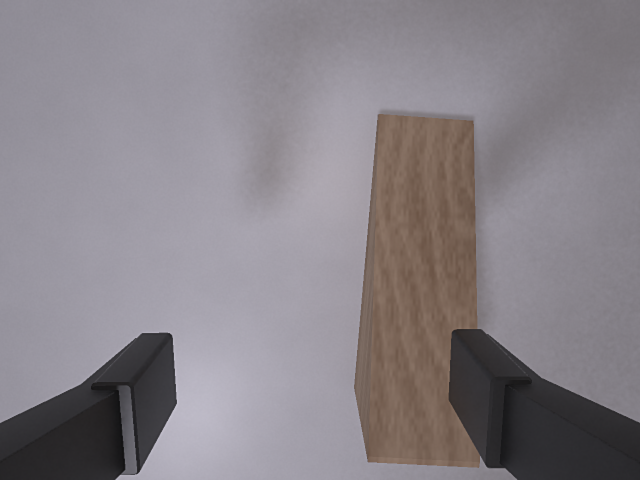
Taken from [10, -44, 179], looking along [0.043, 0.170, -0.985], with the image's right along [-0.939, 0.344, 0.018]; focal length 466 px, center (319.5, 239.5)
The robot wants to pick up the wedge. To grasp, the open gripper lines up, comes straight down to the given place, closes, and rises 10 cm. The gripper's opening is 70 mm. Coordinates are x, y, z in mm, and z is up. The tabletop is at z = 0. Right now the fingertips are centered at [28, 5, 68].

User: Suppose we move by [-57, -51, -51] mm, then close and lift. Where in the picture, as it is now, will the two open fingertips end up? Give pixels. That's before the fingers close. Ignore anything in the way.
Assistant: [314, 112] and [520, 112]

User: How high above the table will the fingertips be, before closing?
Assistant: 17 mm

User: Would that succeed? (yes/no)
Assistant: no
